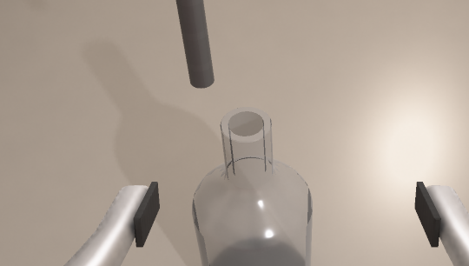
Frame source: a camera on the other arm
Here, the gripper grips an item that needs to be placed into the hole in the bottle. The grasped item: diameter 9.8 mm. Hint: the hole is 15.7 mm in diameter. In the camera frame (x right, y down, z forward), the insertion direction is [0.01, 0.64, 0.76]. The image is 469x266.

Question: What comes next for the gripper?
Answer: Swing the item's tail end 2° toward the camera, pivoting on its tip. Move the item 16 mm right. Then guide it straight in.
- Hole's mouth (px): [245, 123]
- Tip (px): [202, 80]
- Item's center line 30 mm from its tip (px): [192, 16]
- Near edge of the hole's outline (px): [247, 136]
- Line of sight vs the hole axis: 46°
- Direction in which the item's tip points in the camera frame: [0.03, 0.67, 0.74]
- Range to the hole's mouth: 29.2 cm
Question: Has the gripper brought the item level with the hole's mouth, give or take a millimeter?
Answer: No
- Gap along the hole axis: 28 mm
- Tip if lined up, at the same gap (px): [242, 74]
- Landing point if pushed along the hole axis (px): [209, 129]
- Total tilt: 2°
